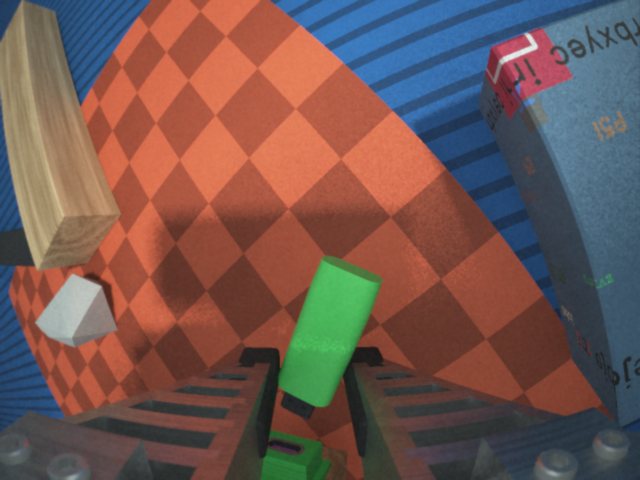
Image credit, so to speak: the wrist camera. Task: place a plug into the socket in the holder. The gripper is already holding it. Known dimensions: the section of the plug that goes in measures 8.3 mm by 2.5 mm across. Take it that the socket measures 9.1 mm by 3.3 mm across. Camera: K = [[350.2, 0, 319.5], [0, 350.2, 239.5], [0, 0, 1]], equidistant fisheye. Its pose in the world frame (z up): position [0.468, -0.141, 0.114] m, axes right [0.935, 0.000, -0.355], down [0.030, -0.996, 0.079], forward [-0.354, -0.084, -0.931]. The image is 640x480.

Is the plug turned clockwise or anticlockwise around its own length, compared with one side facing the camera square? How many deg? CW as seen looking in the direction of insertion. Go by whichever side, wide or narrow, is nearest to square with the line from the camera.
clockwise, 9°

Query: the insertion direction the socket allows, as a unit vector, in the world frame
[0.00, -1.00, 0.00]

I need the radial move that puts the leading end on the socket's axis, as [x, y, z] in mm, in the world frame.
[-2.6, 0.0, 1.8]

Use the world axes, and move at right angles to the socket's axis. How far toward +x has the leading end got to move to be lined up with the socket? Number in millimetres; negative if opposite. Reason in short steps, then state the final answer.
Move to the right ≈ -3.1 mm, along [0.89, 0.00, -0.45]
Move away from the viewer ≈ -0.4 mm, along [-0.45, 0.00, -0.89]
x: -3.1 × 0.89 + -0.4 × -0.45 = -2.6 mm
Answer: -2.6

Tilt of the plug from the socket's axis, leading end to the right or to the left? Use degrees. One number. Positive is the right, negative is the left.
-18

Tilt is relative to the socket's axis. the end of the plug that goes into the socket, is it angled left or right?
left

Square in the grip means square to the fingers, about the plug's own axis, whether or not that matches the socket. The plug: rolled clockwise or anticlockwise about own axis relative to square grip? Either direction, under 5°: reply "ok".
clockwise

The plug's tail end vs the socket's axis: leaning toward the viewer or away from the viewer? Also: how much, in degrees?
toward, 10°

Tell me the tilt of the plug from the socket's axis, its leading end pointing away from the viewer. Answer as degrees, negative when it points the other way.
10
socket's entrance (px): [284, 446]
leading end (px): [295, 411]
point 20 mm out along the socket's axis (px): [281, 381]
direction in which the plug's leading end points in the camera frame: [-0.32, 0.92, 0.21]
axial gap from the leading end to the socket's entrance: 11.1 mm
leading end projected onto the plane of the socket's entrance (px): [296, 445]
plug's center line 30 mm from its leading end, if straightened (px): [292, 296]
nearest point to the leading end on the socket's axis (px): [282, 412]
